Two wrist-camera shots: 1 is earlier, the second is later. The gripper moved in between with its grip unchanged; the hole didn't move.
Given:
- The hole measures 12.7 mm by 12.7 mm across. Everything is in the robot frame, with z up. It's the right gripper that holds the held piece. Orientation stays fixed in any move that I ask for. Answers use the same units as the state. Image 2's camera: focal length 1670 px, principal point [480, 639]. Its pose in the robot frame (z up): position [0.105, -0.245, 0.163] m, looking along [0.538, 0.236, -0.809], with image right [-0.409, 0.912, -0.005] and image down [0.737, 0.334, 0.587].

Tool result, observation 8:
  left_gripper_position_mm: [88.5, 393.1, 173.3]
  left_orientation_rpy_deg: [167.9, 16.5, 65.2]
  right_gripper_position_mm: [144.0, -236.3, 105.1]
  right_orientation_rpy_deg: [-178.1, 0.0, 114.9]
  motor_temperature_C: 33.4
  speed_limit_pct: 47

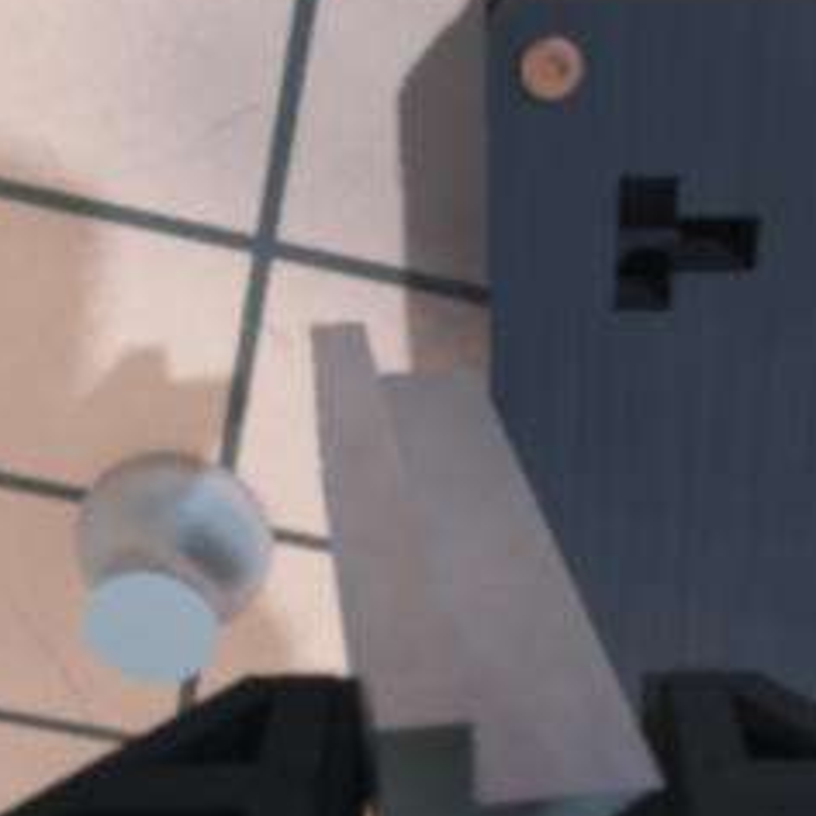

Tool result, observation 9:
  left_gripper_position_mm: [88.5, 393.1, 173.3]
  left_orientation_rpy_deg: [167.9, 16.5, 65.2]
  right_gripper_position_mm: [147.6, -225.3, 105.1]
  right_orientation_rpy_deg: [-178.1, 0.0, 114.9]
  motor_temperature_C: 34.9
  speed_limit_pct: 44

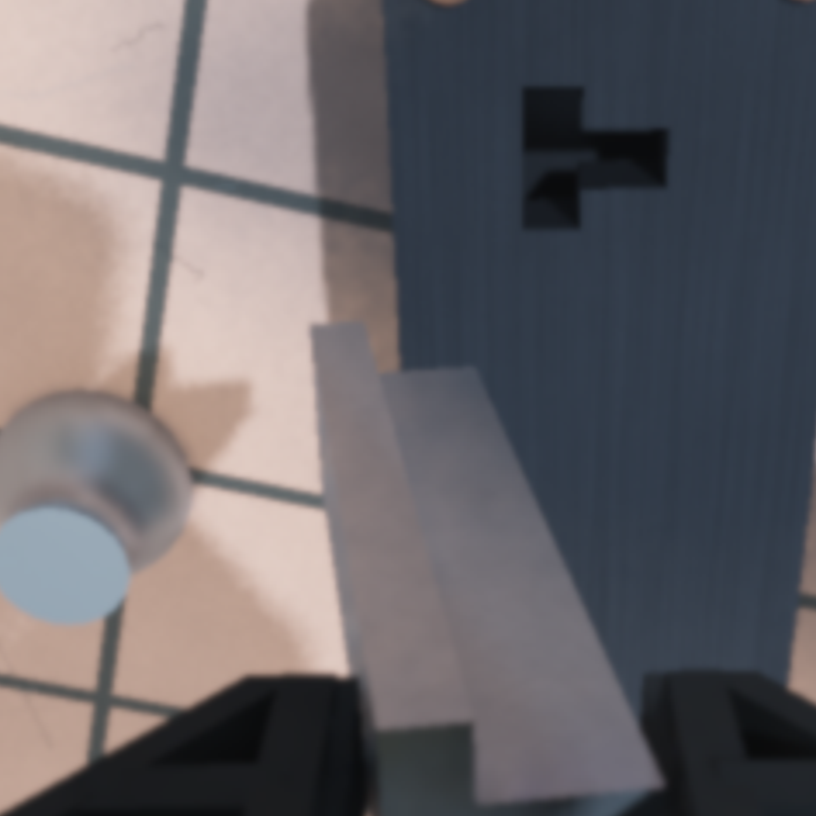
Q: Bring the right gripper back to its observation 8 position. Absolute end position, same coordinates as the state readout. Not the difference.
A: [144.0, -236.3, 105.1]
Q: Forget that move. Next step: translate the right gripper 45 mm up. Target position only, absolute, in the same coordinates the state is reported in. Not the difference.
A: [147.6, -225.3, 150.1]
